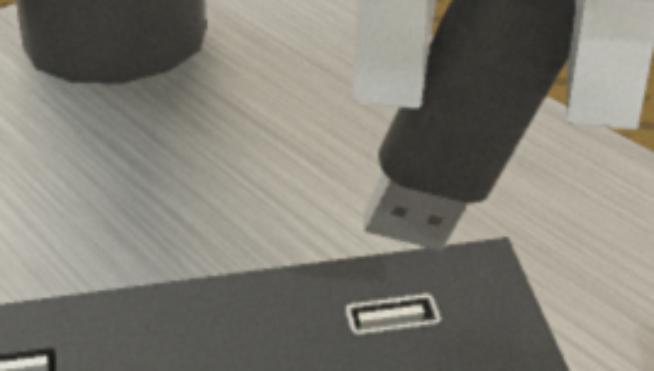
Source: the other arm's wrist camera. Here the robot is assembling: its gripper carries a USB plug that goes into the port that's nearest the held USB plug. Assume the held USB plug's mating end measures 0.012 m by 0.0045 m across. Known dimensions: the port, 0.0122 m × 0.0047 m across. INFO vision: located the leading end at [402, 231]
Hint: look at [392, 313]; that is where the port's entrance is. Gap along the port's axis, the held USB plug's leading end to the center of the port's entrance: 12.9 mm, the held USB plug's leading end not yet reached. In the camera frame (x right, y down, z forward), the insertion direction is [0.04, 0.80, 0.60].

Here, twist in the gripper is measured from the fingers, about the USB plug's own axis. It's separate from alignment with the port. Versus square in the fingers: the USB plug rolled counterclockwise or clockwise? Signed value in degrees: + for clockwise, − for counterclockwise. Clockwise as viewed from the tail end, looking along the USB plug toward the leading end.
-9
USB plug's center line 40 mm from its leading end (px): [514, 19]
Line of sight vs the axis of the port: 43°

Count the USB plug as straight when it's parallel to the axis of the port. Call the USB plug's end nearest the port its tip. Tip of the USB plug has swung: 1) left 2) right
1
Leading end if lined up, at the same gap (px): [396, 251]

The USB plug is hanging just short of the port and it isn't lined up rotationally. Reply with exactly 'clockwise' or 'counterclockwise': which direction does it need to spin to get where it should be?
counterclockwise

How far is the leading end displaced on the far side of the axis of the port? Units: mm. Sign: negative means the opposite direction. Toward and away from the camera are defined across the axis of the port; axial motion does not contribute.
4.1

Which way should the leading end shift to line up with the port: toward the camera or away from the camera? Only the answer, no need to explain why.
Toward

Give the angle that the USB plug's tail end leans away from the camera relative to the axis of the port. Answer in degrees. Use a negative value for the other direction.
0
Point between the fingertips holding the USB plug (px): [496, 63]

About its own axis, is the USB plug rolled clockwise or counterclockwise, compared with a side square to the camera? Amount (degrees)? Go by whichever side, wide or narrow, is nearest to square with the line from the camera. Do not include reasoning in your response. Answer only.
Counterclockwise, 22°
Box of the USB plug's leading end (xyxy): [362, 211, 442, 252]
